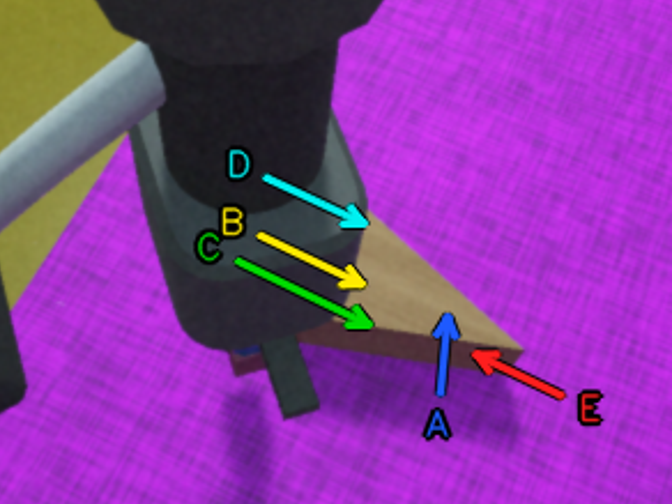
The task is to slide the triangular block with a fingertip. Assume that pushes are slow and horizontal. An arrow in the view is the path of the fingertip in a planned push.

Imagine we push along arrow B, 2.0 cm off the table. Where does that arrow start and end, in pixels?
From (260, 235) to (362, 284)

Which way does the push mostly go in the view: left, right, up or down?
right

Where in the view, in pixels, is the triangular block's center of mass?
(381, 298)

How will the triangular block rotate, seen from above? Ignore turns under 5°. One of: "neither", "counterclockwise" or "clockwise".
neither
